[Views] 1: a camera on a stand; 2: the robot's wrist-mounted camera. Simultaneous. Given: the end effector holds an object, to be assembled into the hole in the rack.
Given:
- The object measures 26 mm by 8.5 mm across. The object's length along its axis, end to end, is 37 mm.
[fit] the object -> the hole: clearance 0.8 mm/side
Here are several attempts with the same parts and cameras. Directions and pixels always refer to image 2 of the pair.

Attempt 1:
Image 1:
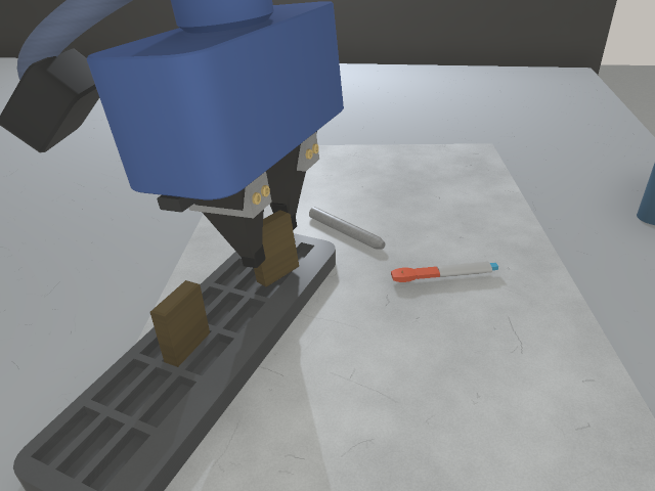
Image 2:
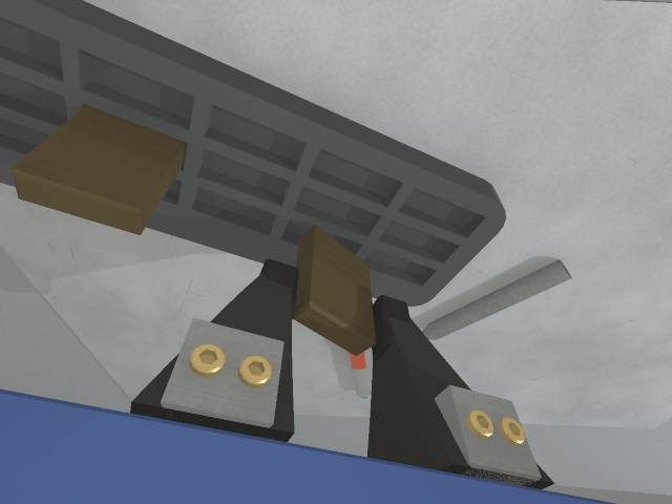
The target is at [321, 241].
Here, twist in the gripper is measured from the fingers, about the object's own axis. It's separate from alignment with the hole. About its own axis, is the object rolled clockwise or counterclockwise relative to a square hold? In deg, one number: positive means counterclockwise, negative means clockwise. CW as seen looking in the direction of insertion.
-20

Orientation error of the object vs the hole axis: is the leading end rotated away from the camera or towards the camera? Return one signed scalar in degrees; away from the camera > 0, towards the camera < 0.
+5

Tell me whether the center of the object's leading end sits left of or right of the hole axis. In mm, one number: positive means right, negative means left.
+4.8

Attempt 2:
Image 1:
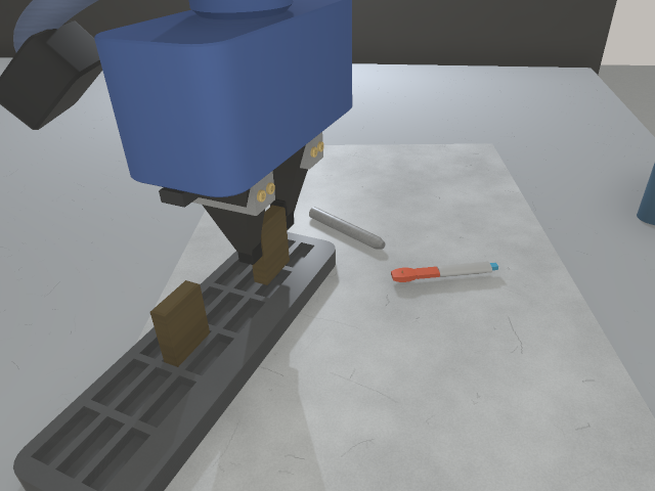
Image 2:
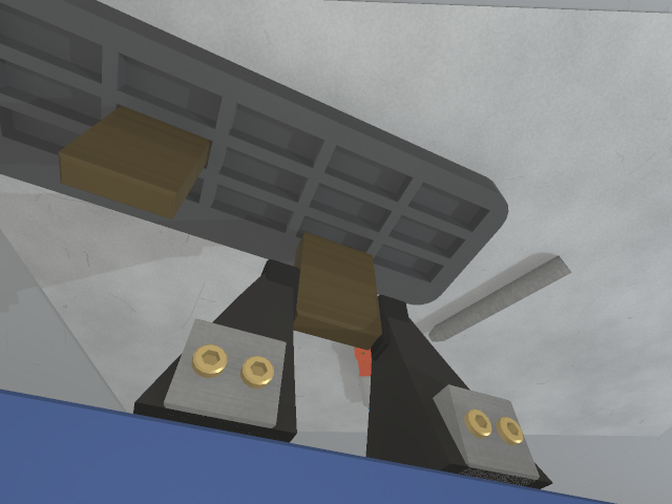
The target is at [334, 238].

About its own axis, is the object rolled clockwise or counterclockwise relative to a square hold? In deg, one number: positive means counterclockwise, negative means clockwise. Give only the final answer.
0

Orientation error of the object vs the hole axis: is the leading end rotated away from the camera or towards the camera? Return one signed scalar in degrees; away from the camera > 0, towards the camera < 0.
0

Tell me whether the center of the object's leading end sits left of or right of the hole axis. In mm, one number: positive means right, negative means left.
0.0

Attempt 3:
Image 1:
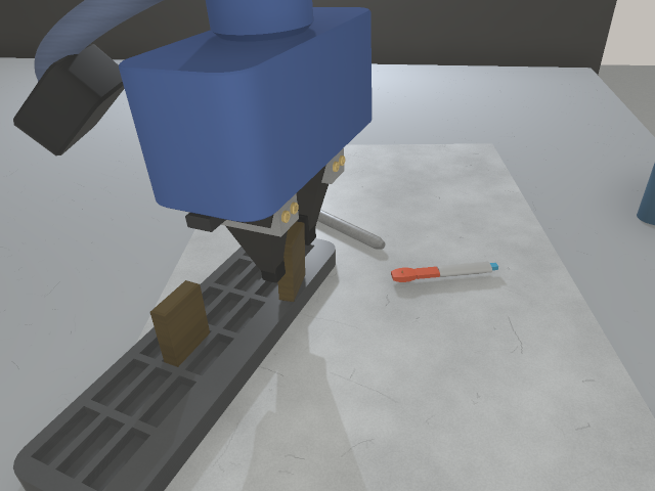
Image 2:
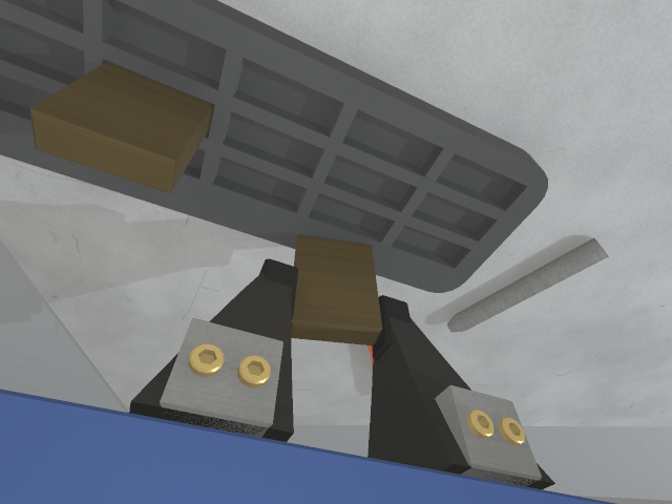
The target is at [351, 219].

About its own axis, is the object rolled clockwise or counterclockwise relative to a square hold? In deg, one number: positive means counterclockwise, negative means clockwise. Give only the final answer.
+13

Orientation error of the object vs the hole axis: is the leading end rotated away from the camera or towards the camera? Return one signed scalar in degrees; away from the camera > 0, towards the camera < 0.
-2

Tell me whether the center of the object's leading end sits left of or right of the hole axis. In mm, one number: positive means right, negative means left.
-6.8

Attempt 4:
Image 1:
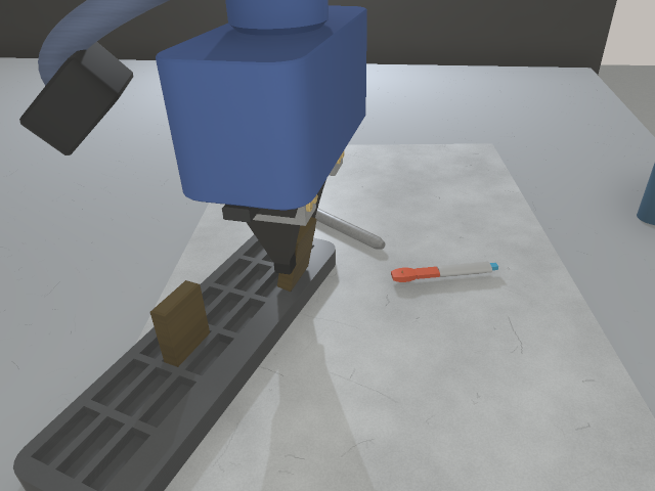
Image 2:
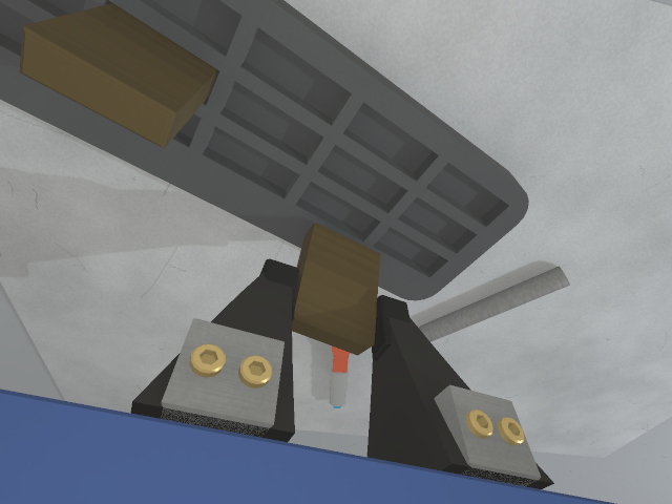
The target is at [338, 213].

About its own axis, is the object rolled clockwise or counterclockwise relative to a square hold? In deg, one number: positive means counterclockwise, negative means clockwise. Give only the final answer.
-6

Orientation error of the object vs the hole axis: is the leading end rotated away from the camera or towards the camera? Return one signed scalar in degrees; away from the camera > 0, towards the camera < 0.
-10

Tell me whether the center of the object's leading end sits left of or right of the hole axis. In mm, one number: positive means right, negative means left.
+1.1

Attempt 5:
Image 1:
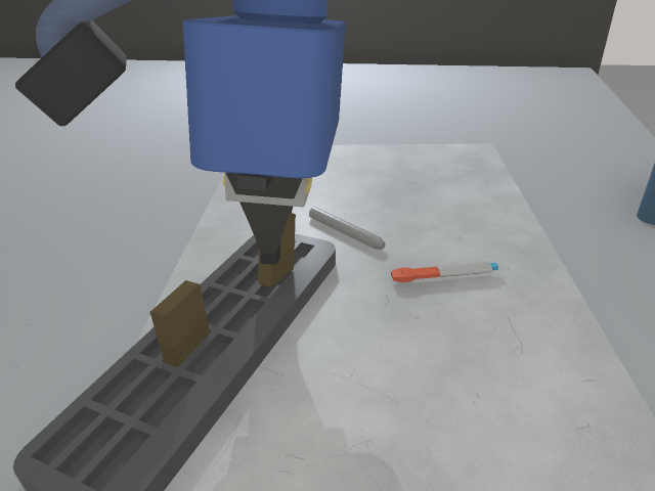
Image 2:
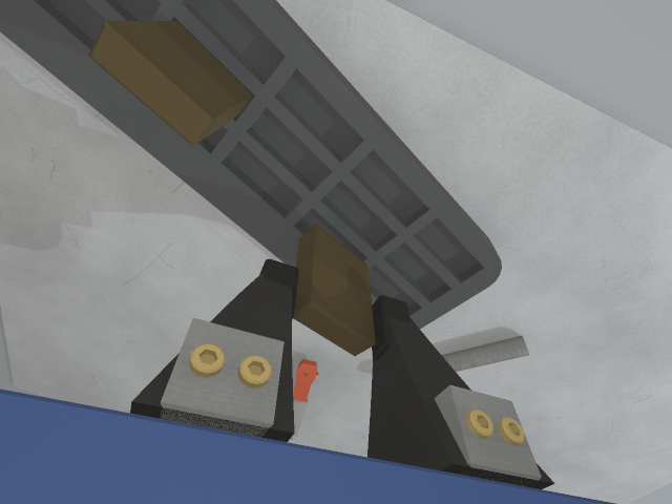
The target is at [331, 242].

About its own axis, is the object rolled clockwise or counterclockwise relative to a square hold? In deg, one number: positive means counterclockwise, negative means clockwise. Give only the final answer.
-21

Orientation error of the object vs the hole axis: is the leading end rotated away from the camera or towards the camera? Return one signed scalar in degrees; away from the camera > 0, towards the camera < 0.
-6

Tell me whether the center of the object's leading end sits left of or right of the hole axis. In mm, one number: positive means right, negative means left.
+1.7
